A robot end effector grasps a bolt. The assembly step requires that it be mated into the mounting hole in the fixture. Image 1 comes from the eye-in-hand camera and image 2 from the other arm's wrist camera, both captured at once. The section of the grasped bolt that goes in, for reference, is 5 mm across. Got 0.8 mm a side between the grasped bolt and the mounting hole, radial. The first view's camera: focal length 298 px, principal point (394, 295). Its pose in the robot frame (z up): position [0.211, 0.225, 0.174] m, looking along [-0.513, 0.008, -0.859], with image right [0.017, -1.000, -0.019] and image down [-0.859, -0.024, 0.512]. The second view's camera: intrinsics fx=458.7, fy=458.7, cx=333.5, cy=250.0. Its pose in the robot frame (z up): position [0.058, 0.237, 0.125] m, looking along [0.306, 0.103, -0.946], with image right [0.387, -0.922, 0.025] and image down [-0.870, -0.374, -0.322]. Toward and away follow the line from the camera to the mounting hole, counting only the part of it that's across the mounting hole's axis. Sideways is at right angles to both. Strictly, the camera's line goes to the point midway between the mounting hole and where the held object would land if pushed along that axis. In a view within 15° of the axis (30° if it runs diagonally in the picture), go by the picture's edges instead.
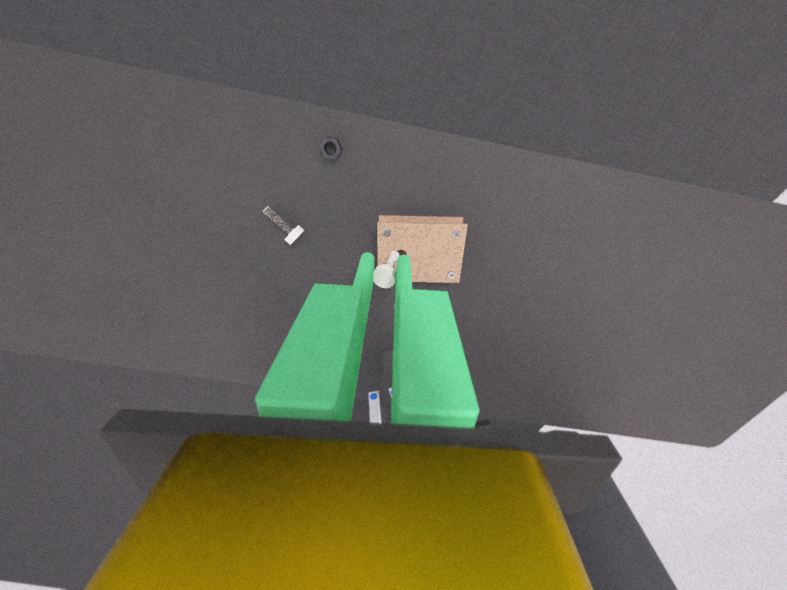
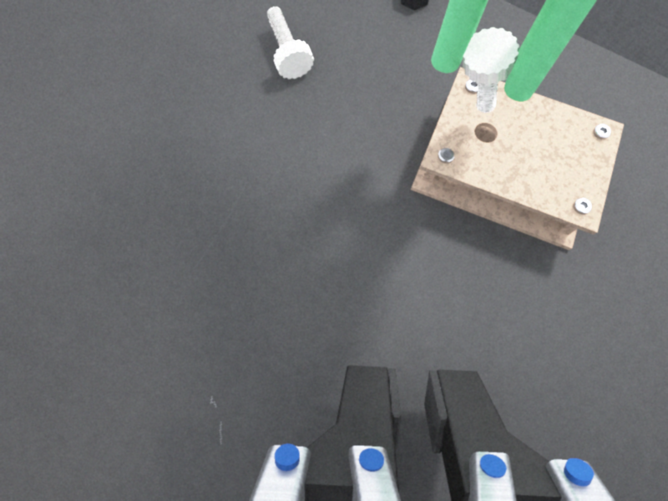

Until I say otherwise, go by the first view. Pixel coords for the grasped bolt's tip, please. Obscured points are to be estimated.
(395, 254)
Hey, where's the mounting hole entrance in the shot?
(401, 254)
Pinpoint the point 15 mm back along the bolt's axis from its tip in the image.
(387, 270)
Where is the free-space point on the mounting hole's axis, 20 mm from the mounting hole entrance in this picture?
(401, 270)
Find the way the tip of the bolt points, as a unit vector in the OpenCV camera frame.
[0.26, -0.63, 0.73]
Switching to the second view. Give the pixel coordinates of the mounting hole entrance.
(485, 132)
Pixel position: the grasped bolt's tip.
(485, 105)
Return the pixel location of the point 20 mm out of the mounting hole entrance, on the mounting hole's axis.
(514, 85)
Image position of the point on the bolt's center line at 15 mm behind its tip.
(488, 71)
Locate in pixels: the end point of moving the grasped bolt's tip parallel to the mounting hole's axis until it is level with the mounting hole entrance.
(477, 120)
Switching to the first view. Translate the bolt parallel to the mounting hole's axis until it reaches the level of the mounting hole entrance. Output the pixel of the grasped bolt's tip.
(395, 250)
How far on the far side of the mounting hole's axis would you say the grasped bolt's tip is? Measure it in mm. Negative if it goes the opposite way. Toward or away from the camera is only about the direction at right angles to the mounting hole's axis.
-2.9
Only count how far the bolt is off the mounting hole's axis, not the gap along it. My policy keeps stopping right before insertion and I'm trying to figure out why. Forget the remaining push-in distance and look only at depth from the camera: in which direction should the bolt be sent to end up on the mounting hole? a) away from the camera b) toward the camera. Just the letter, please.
a
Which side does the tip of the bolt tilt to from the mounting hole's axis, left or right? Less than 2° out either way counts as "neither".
right
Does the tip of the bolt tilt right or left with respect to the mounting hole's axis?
right
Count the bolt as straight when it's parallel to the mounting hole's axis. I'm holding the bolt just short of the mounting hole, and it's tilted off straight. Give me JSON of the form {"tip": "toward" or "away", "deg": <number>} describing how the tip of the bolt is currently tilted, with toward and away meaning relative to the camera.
{"tip": "toward", "deg": 10}
